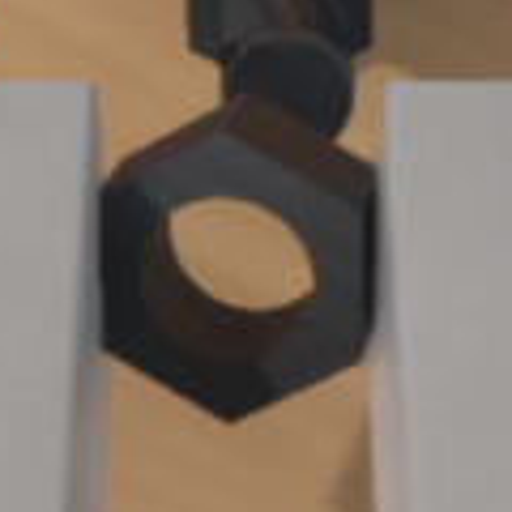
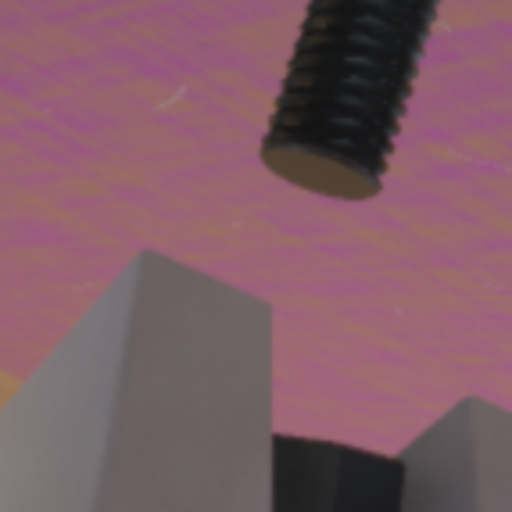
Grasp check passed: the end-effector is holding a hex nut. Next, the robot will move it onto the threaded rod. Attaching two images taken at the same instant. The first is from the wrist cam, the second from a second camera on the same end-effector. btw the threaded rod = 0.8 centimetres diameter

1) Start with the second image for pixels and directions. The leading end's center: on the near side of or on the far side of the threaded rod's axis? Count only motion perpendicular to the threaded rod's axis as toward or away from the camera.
Near side
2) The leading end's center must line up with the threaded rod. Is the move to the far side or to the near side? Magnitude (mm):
Far side, 1 mm
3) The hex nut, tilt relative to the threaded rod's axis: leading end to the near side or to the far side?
Near side
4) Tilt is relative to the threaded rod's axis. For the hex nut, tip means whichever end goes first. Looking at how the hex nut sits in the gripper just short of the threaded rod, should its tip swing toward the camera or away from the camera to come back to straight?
Its tip should swing 4.1° away from the camera.
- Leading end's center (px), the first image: (252, 231)
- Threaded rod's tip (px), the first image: (287, 97)
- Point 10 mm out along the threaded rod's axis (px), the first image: (292, 151)
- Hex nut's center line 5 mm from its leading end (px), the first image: (233, 268)
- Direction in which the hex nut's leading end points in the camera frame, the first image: [0.19, -0.33, 0.93]
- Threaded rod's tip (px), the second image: (318, 175)
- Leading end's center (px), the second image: (281, 443)
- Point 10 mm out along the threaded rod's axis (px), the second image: (268, 328)
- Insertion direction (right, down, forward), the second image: [0.30, -0.94, 0.17]
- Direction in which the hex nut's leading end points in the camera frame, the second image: [0.14, -0.99, 0.09]
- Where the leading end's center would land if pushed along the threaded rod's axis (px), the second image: (364, 185)
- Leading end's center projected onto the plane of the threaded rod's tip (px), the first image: (250, 133)
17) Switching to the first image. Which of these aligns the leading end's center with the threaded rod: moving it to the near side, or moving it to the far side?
Near side
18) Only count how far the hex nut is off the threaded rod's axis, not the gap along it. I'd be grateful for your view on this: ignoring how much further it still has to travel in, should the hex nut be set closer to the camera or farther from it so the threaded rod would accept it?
closer
